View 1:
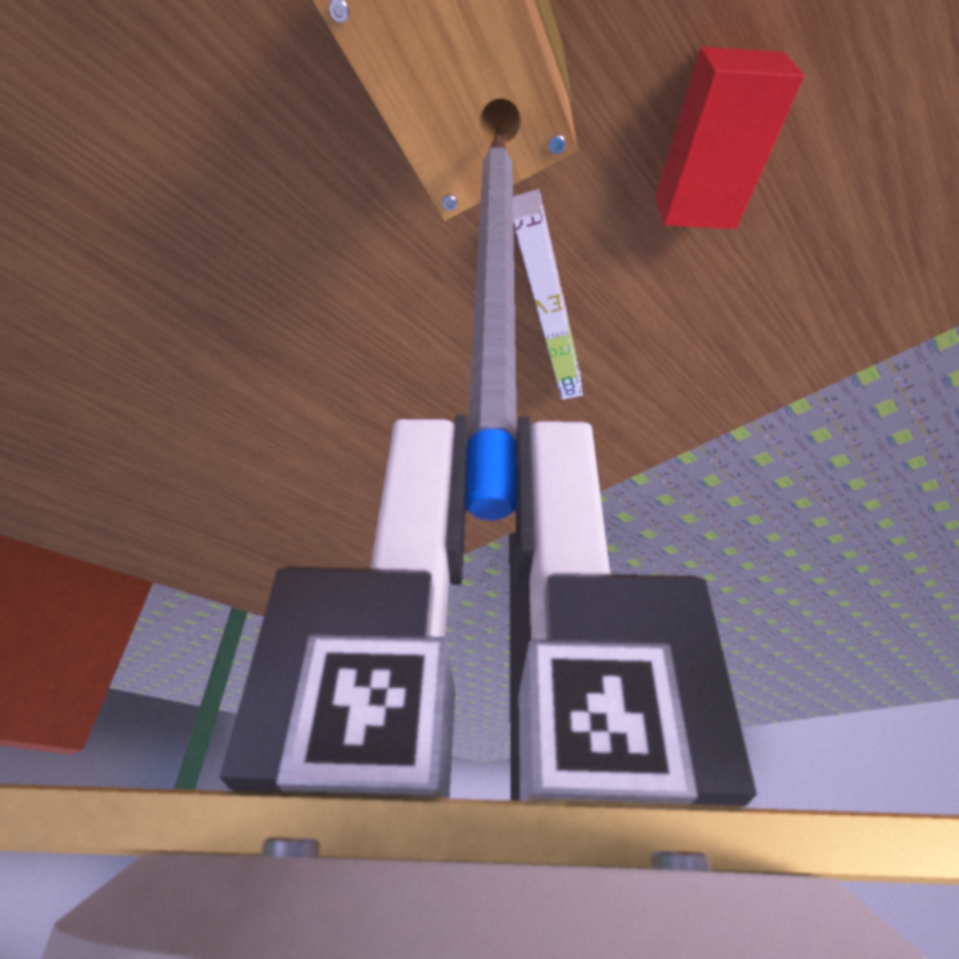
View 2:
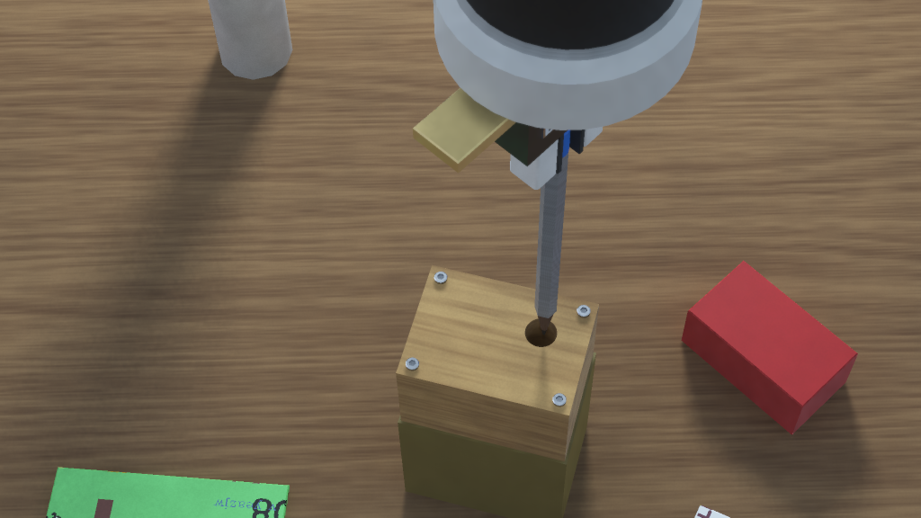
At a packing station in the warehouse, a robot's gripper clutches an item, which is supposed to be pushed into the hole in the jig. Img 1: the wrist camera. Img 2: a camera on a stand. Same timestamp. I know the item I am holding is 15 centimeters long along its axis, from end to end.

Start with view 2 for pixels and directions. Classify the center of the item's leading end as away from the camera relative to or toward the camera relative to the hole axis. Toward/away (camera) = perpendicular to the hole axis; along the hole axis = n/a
Toward

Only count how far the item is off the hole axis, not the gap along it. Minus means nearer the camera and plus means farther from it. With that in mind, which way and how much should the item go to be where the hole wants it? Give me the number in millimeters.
+2 mm

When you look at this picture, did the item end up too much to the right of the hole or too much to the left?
right

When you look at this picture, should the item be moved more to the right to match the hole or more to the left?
left

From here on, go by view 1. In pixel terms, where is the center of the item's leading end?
x=498, y=132

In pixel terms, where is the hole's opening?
x=500, y=121

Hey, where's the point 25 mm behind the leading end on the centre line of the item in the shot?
x=497, y=166

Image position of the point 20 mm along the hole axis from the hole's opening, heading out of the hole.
x=499, y=148

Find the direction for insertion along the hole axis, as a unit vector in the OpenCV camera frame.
[0.03, -0.81, 0.59]

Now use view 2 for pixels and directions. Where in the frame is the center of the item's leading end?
x=543, y=333

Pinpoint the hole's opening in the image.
x=541, y=332

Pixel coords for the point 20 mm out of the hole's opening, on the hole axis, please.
x=542, y=309

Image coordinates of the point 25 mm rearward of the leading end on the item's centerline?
x=545, y=304

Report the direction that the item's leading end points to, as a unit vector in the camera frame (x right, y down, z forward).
[0.02, 0.51, 0.86]

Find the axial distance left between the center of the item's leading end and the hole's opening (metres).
0.003

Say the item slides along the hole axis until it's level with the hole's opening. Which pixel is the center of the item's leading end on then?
x=543, y=336

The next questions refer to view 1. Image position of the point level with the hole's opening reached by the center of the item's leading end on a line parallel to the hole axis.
x=498, y=128
